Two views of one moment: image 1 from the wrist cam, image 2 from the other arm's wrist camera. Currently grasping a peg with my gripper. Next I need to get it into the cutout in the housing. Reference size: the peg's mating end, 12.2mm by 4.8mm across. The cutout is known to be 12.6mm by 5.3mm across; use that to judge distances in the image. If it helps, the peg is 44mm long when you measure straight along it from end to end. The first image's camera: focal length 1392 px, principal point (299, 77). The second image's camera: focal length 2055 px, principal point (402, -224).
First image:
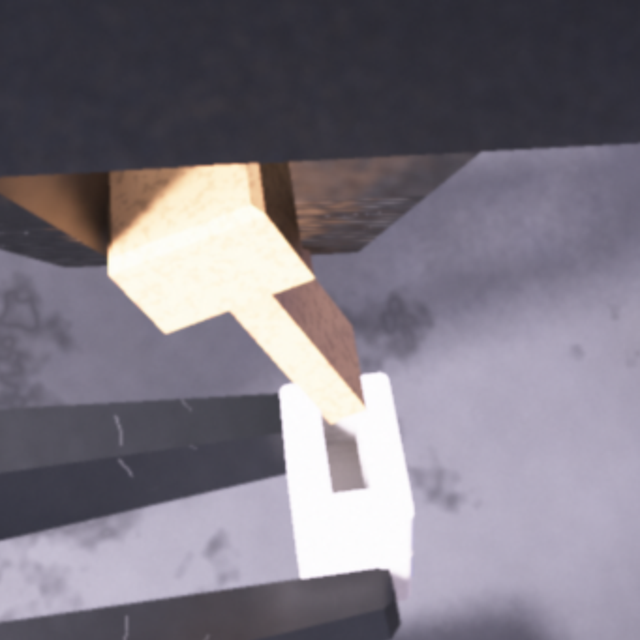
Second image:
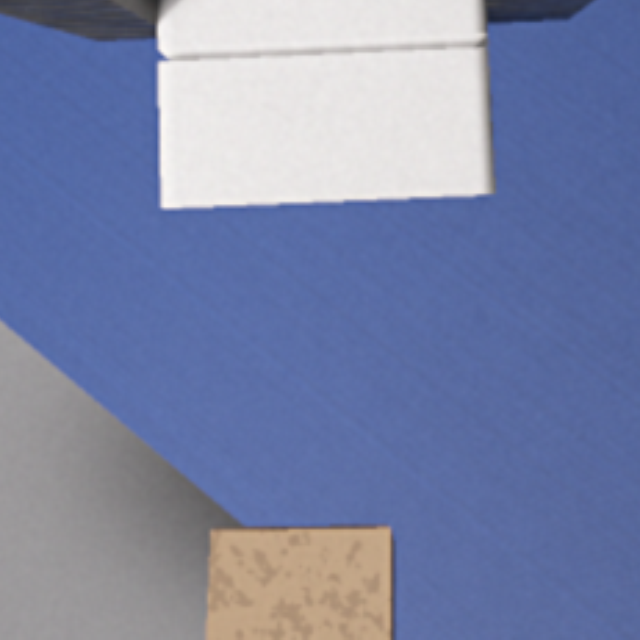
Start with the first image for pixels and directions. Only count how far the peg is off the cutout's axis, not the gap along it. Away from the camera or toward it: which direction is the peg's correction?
Away from the camera.
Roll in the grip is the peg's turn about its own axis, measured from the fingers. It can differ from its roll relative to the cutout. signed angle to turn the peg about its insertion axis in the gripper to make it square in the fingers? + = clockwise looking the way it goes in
+5°
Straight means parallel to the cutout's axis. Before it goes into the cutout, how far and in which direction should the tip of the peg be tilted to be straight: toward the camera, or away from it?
4° toward the camera
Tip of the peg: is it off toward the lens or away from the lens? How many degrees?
Away from the lens, 4°
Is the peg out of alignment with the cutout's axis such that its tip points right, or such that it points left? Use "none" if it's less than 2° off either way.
right
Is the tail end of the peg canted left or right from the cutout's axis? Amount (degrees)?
22° left
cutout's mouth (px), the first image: (344, 449)
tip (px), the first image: (342, 374)
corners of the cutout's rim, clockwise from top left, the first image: (319, 412), (356, 407), (370, 489), (331, 494)
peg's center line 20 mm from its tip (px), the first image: (274, 292)
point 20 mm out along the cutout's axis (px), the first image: (341, 365)
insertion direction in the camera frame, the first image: [0.04, 0.72, 0.70]
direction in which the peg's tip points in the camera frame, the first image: [0.40, 0.61, 0.68]
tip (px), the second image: (304, 533)
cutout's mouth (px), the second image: (335, 198)
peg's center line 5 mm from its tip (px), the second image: (302, 610)
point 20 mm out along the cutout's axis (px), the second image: (346, 495)
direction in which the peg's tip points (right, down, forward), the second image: [0.00, -0.84, 0.54]
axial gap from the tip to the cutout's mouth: 22.3 mm
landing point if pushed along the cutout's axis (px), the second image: (293, 200)
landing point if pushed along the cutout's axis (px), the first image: (346, 469)
